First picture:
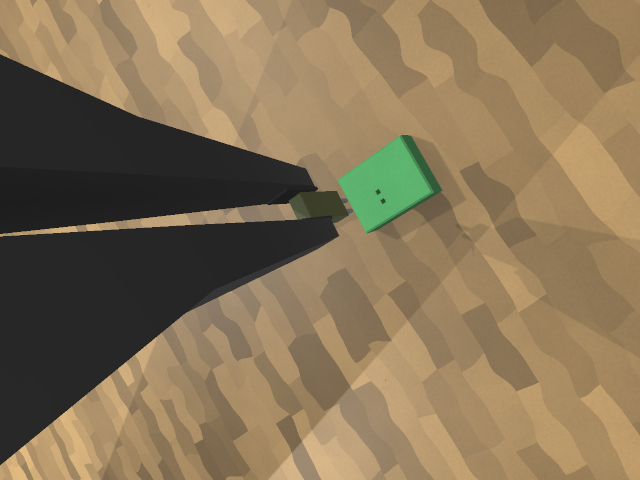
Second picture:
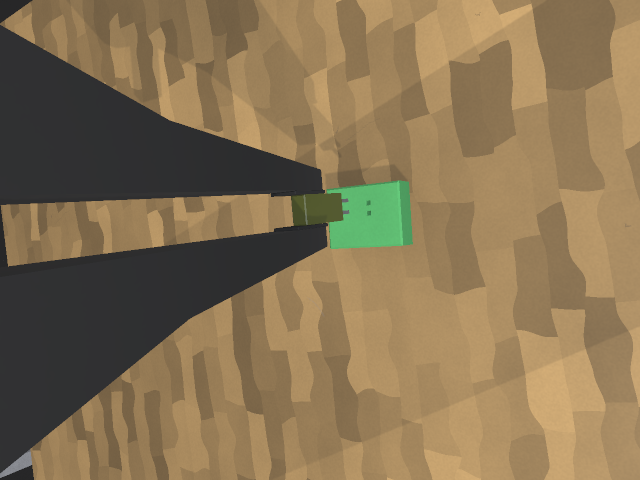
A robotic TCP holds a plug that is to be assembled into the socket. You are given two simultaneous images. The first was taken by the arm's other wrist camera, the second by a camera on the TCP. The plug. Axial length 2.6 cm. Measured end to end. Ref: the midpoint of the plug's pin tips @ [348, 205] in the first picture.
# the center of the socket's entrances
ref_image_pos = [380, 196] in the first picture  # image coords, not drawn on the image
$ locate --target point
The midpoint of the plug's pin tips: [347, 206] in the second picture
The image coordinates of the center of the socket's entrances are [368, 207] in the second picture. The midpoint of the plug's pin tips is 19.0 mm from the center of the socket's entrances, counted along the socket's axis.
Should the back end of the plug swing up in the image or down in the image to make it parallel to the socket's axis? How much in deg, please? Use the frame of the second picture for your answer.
Up, 3°
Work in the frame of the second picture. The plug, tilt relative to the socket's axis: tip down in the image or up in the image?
Up
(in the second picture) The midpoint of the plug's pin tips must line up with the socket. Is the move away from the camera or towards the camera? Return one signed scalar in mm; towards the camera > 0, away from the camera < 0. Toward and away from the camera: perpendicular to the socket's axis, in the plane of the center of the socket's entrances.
-2.3
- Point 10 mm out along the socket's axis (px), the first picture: [367, 199]
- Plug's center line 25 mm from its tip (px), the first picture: [302, 209]
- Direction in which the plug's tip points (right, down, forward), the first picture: [0.53, -0.10, 0.84]
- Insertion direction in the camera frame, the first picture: [0.51, -0.15, 0.84]
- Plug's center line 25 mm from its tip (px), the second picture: [300, 210]
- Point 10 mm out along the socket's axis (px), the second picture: [354, 207]
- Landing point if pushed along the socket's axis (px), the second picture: [374, 206]
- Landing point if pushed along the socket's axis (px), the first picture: [375, 200]
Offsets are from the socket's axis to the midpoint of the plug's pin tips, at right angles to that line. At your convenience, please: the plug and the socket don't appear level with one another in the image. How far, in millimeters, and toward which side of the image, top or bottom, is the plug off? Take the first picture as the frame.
Toward the bottom, 0.9 mm
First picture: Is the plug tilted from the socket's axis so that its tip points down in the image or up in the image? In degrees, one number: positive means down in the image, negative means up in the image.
3
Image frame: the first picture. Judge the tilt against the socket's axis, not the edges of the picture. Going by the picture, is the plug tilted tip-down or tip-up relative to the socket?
tip-down
